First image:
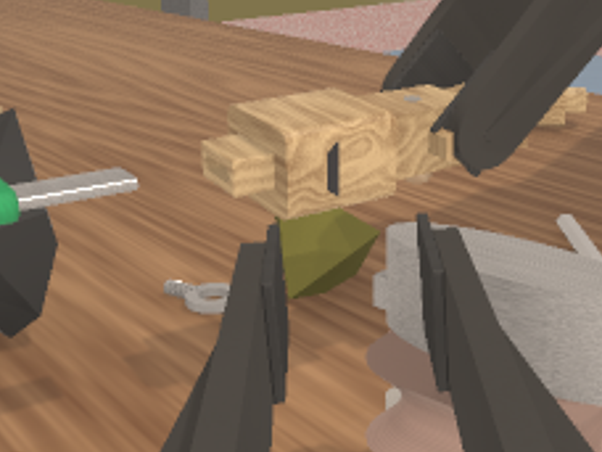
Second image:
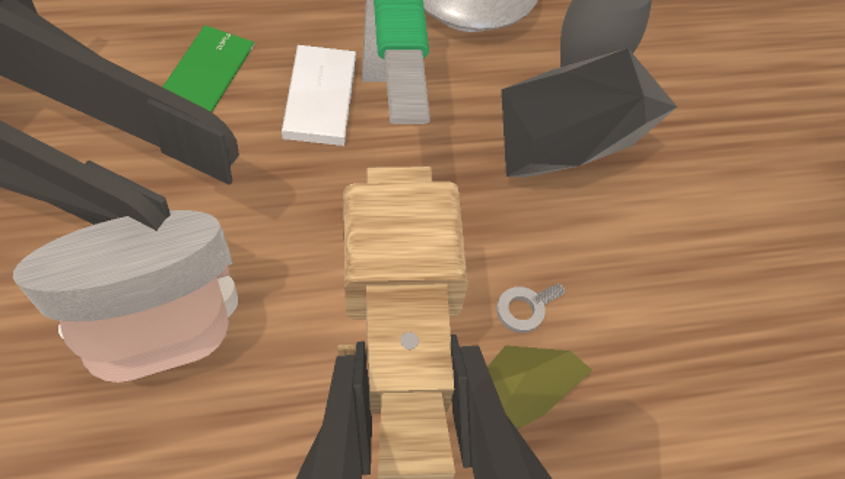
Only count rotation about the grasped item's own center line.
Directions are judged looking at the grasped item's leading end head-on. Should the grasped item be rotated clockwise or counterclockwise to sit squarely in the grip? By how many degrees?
4.3 deg clockwise
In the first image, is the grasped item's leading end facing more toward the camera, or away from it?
Toward
